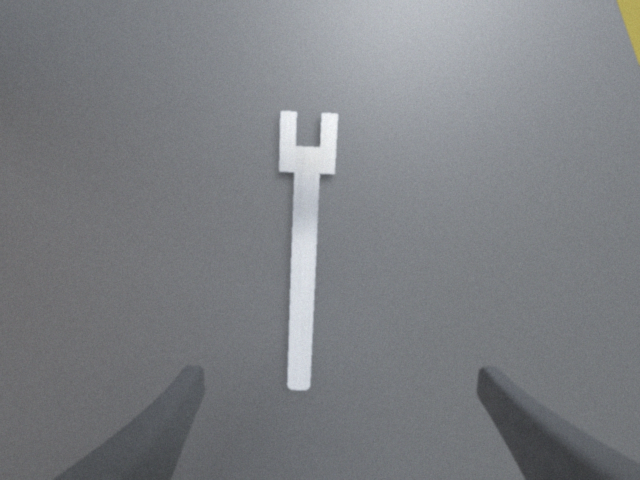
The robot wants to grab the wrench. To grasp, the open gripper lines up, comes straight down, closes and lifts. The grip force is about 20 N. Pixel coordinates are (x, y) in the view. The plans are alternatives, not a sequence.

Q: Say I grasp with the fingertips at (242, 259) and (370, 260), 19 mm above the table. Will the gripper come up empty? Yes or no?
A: Yes

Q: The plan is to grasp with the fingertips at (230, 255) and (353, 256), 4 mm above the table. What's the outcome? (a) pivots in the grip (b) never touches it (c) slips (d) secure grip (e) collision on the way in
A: d

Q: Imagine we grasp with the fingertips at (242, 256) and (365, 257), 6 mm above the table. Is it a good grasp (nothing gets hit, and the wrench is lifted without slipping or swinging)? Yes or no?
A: Yes

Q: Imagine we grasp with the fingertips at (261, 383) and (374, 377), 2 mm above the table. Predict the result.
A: It swings in the fingers, since they grip too far from its center of mass.

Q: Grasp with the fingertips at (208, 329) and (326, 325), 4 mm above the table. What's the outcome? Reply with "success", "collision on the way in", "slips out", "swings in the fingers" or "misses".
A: swings in the fingers

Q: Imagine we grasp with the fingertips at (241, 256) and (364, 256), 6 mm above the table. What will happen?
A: It's held firmly, and lifts cleanly.

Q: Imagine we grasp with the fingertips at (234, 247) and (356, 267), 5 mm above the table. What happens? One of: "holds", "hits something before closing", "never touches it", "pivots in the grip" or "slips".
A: holds

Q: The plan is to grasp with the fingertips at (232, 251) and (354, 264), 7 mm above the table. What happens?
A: It's held firmly, and lifts cleanly.
